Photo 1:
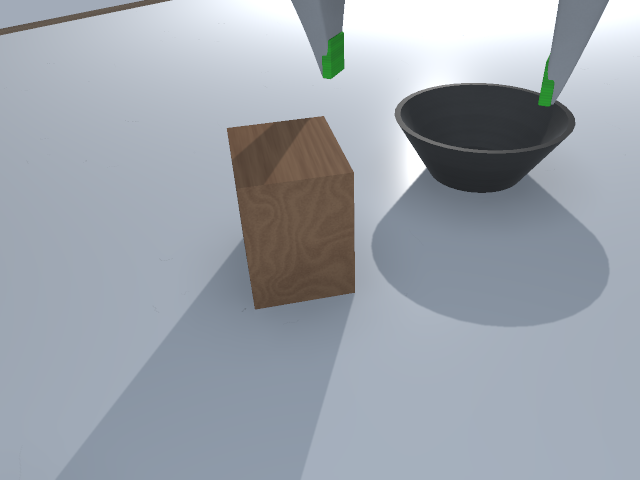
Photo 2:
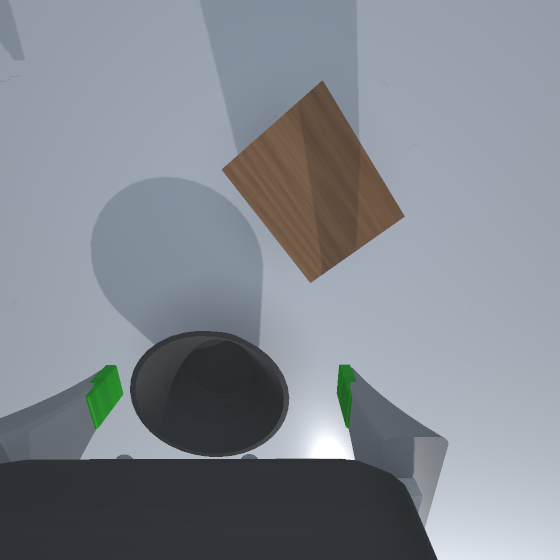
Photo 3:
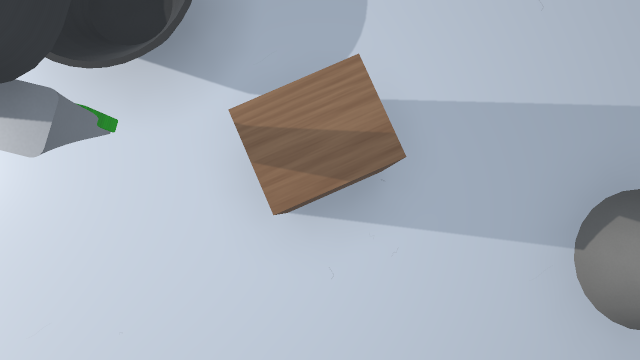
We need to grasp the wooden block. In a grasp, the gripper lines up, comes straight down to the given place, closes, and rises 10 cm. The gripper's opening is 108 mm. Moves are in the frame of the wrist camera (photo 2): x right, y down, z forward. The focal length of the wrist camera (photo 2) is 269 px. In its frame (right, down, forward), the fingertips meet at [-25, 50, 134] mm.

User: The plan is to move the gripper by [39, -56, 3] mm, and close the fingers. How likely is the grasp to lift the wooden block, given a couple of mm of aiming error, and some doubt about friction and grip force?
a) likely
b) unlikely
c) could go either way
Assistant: b
